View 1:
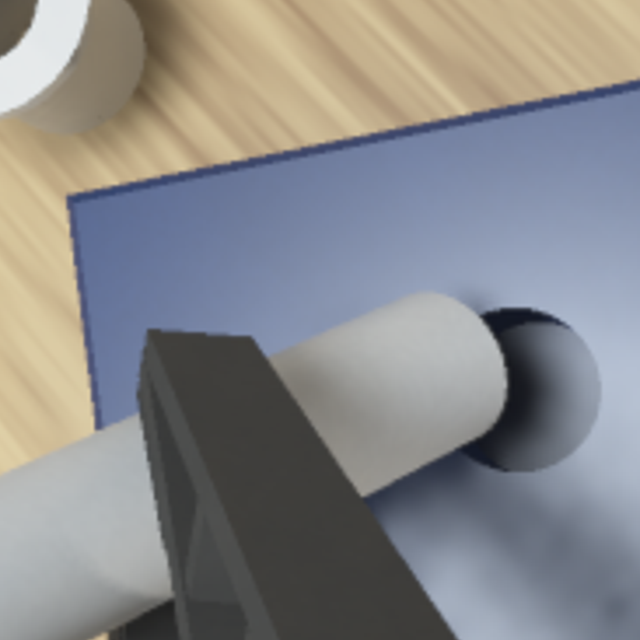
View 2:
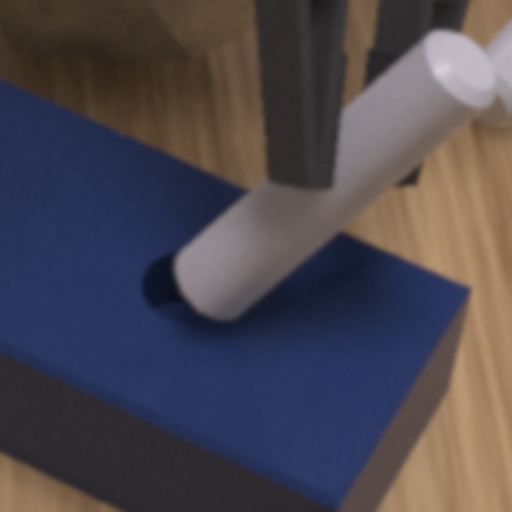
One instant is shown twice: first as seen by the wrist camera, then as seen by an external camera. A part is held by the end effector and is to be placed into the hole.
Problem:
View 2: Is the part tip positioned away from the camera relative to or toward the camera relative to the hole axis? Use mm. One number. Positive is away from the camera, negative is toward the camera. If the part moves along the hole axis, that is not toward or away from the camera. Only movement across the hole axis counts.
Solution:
-3.4
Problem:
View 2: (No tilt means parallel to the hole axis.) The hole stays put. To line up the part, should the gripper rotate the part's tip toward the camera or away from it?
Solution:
Rotate the tip 5° away from the camera.
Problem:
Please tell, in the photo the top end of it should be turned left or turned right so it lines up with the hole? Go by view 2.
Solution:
left
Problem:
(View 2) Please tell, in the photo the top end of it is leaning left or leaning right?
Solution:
right
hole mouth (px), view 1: [515, 389]
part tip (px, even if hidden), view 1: [451, 361]
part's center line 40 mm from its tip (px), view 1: [57, 551]
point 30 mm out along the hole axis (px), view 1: [429, 352]
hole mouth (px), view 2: [186, 286]
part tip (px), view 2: [203, 289]
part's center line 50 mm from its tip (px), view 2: [457, 71]
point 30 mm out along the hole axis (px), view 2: [201, 137]
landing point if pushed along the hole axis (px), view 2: [201, 309]
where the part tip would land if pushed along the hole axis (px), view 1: [462, 366]
